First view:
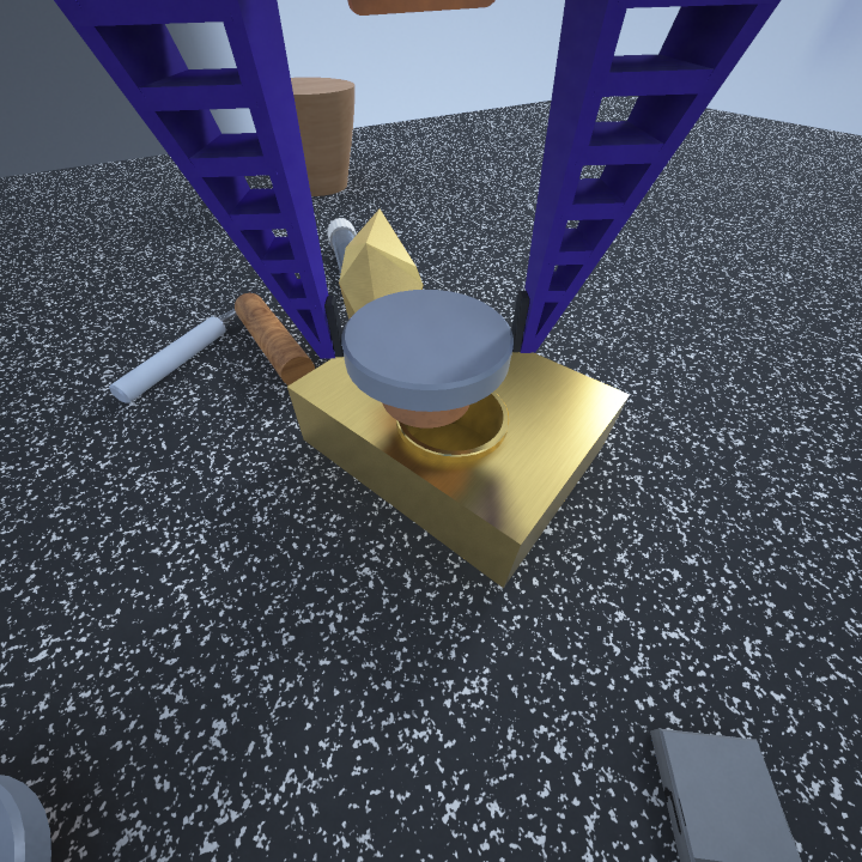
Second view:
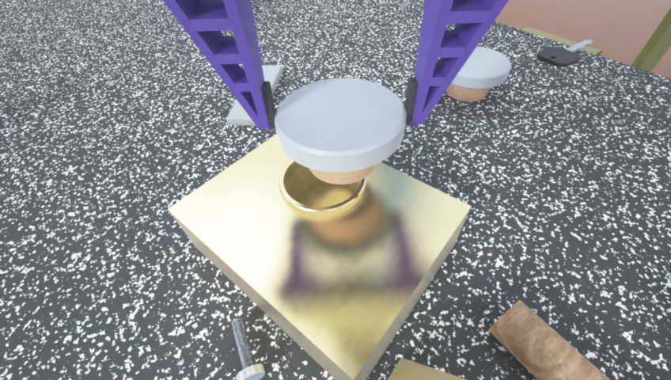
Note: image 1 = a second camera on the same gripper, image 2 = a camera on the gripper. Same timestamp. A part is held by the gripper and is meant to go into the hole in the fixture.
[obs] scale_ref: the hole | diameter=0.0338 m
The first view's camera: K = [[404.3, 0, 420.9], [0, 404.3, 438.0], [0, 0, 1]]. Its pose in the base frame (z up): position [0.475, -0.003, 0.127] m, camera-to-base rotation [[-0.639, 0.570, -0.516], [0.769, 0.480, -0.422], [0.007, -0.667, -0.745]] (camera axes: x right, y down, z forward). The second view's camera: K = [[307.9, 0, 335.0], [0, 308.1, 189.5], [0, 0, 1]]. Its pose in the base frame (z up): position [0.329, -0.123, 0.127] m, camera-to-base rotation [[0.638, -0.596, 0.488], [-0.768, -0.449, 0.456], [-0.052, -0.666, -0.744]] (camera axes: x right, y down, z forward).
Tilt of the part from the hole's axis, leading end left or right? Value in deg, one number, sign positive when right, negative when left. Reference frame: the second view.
0
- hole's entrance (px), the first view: (452, 412)
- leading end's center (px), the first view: (426, 395)
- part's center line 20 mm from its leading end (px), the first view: (427, 342)
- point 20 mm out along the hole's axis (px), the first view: (456, 363)
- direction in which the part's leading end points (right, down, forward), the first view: [-0.01, 0.67, 0.75]
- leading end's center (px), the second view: (342, 159)
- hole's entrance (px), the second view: (322, 176)
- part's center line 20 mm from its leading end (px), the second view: (340, 118)
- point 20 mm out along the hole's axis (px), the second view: (317, 139)
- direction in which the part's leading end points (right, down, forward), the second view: [0.05, 0.67, 0.74]
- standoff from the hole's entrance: 8.4 mm
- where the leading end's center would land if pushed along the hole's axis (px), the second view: (342, 173)
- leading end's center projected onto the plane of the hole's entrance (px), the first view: (425, 414)
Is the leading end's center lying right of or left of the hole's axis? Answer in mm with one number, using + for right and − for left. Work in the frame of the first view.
-8.8
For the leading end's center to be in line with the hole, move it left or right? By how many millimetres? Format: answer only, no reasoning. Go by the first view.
right, 8.8 mm
